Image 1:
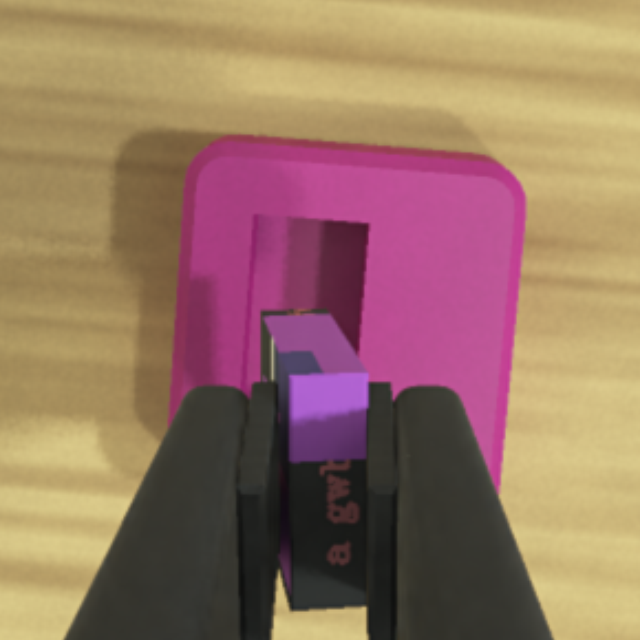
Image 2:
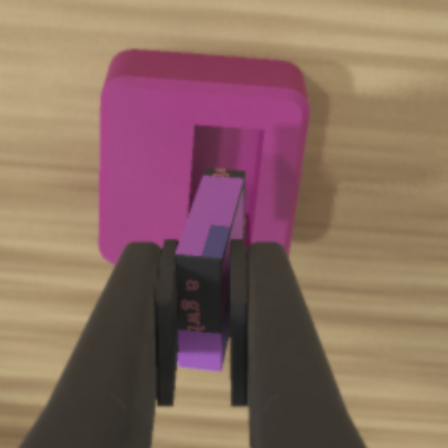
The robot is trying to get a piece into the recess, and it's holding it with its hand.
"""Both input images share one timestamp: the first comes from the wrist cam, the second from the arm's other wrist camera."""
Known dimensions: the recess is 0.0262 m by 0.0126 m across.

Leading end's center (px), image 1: (293, 409)
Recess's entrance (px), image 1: (302, 337)
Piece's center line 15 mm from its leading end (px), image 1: (313, 456)
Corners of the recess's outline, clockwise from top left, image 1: (253, 213), (369, 223), (350, 459), (236, 450)
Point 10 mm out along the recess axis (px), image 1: (299, 357)
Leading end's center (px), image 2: (225, 221)
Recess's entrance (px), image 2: (223, 189)
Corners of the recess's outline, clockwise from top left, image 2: (194, 124), (264, 129), (250, 249), (185, 244)
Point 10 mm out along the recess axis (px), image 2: (223, 220)
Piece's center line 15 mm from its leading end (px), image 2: (210, 274)
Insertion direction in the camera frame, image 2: [0.01, -0.49, 0.87]
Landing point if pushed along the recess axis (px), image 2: (226, 171)
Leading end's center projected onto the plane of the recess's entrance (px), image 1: (298, 372)
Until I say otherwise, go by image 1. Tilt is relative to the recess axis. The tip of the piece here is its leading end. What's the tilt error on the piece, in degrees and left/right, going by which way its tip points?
9° left
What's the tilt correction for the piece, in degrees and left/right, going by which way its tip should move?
9° right
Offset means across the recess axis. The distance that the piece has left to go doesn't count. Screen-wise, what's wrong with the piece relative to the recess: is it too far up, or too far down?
It's too far down on the screen.
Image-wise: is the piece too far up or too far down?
Too far down
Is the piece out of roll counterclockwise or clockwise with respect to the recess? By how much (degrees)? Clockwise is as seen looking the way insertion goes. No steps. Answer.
5 deg counterclockwise
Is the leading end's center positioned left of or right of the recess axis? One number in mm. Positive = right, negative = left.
-0.4
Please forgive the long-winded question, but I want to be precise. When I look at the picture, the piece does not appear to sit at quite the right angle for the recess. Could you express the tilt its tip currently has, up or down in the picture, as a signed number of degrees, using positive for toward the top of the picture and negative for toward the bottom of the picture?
+2°
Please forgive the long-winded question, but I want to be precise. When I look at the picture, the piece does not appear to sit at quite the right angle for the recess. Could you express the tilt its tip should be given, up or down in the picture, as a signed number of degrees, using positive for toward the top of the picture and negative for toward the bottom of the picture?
-2°
